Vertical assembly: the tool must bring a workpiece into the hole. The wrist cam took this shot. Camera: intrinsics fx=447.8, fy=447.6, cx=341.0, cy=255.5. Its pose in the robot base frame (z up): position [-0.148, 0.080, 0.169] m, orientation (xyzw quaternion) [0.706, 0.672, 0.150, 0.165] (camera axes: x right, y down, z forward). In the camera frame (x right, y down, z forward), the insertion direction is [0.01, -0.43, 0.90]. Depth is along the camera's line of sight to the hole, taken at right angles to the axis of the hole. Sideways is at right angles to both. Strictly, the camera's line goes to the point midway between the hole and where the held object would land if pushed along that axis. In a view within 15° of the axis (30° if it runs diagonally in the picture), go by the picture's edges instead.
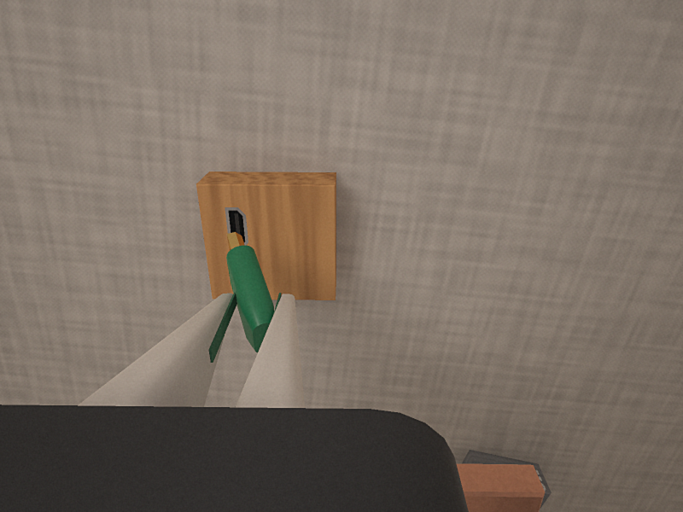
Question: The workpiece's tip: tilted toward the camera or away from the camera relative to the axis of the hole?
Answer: Toward
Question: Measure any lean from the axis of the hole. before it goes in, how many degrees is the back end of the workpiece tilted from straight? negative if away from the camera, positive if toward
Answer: -7.8°
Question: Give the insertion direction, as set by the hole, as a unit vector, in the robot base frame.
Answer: [0.00, 0.00, -1.00]
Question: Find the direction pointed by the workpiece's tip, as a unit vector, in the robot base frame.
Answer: [-0.39, -0.35, -0.85]
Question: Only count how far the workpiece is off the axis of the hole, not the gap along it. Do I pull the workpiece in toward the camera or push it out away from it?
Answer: Push it out away from the camera, 2.8 mm.
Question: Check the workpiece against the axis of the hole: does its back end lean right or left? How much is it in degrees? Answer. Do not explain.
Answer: 30.7° right
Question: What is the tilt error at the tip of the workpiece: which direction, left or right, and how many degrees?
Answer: Left, 30.7°
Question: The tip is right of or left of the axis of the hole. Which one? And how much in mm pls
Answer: 2.6 mm right
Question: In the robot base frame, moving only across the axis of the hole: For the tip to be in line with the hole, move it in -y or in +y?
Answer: -y
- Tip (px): (235, 247)
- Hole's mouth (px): (237, 228)
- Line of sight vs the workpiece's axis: 46.2°
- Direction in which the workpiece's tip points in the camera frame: [-0.36, -0.70, 0.61]
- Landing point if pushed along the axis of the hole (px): (247, 226)
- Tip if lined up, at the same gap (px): (225, 250)
